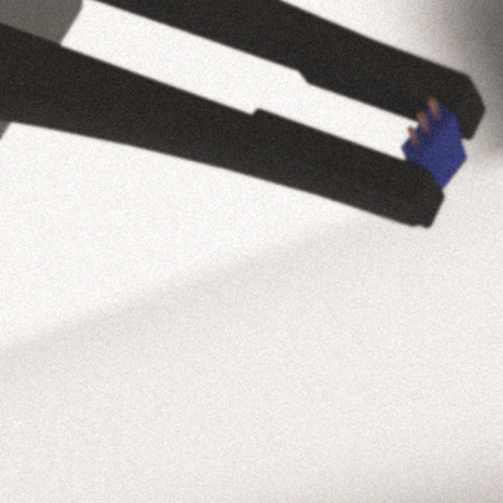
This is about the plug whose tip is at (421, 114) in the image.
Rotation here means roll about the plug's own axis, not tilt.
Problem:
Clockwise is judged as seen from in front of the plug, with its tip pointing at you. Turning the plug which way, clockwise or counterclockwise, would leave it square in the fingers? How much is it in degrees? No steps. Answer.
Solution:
13° counterclockwise

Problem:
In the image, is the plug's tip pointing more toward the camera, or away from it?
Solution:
toward

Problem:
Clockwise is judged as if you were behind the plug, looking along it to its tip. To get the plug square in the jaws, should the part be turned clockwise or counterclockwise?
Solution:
clockwise

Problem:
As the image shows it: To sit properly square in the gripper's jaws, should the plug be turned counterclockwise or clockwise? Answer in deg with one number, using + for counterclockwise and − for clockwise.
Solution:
13

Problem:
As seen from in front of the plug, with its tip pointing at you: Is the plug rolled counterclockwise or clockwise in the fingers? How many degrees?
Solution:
13° clockwise
